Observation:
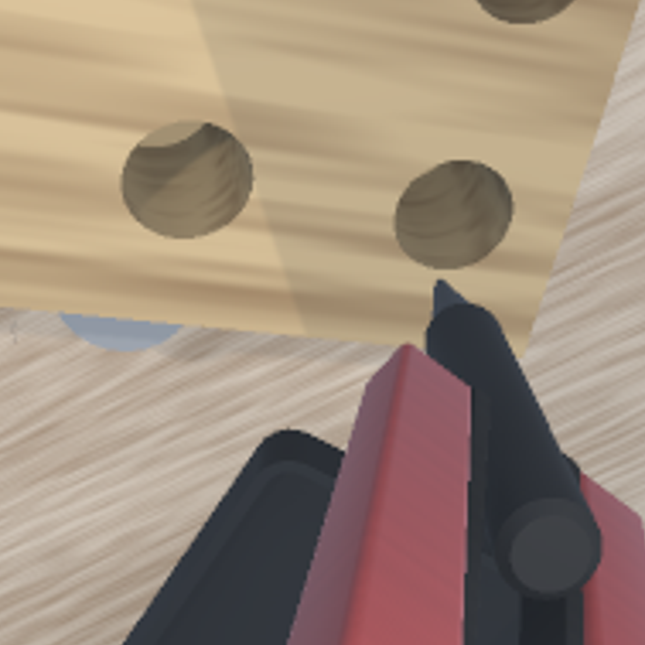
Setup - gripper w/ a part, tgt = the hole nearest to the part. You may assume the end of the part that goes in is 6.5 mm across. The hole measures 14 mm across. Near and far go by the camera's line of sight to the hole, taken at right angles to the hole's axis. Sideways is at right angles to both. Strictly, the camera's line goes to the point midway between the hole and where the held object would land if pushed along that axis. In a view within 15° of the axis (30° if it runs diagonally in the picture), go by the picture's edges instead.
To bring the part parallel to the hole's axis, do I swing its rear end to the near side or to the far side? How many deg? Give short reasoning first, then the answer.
If it were straight, the part would be seen about 34° from end-on
It's seen about 15° from end-on
Its rear end leans 34 - 15 = 19° to the near side, so its leading end points to the far side
Answer: 19 degrees to the far side
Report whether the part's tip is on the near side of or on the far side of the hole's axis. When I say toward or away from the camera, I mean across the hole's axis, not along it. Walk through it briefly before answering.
Leading end at (440, 284), hole at (454, 215)
Gap along the axis ≈ 6.5 mm
Pushed straight in, it lands at (425, 256)
Its miss has a component of 21.2 px to the far side
Scale that way ≈ 7.48 px/mm
Offset = 21.2 / 7.48 = 2.8 mm
Answer: Far side
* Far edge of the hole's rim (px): (479, 260)
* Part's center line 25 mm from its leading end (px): (465, 344)
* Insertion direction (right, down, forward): [-0.33, -0.52, 0.79]
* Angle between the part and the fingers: 13 degrees
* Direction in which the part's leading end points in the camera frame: [-0.17, -0.28, 0.94]
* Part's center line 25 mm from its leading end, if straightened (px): (505, 405)
